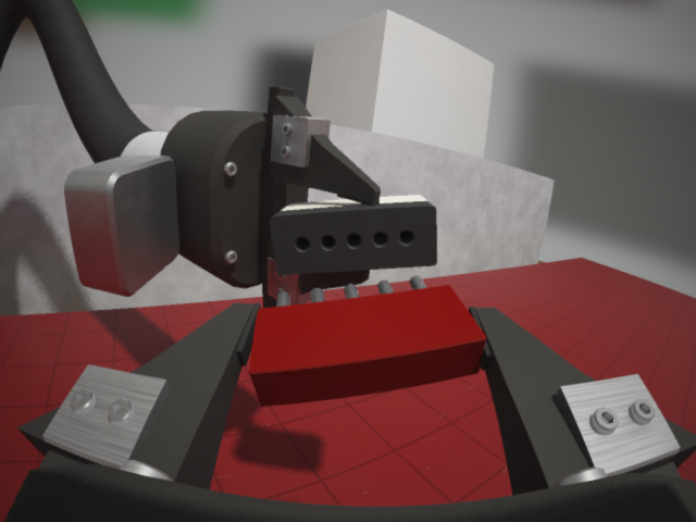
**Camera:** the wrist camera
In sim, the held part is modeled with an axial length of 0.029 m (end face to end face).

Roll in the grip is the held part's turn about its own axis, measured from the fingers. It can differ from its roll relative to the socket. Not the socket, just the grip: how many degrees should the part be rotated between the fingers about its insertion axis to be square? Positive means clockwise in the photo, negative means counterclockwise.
3°

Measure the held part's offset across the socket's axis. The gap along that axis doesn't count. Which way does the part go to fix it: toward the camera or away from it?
Toward the camera, 5.1 mm.

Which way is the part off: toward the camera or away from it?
Away from the camera, 5.1 mm.

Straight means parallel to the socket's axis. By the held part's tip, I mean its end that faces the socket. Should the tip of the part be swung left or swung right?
It should be swung right.

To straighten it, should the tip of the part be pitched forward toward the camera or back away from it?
The tip should be pitched back away from the camera.

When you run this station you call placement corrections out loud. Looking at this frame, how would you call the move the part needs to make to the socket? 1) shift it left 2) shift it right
1
